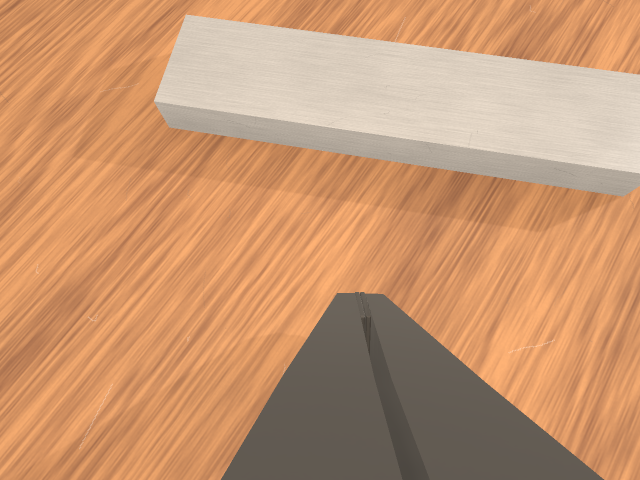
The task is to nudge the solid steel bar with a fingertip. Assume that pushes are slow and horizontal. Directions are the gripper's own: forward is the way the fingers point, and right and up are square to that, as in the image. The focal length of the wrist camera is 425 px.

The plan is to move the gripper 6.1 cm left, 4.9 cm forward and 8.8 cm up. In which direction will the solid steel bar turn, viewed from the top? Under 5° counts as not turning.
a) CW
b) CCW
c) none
a

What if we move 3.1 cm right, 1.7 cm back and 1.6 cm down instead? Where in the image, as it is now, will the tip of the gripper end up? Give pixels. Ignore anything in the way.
(471, 398)
